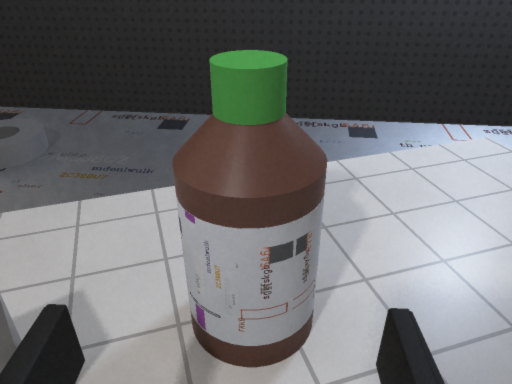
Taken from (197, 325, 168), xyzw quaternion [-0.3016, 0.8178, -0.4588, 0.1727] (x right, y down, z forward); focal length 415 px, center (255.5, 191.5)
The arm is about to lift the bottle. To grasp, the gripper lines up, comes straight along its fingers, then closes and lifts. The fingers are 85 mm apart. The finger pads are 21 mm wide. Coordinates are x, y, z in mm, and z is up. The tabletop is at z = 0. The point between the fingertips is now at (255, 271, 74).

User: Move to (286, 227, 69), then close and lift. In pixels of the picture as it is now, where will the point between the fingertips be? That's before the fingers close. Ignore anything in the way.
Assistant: (250, 232)

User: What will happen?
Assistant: It slips out as the fingers close.

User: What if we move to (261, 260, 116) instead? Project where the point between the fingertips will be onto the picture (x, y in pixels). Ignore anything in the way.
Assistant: (234, 183)

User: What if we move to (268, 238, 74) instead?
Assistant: (266, 256)

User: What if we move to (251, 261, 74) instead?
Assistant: (262, 320)

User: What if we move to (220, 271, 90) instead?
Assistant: (342, 370)

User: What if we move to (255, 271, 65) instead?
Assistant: (229, 355)

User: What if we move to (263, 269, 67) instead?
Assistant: (214, 332)

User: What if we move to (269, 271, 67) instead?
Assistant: (194, 325)
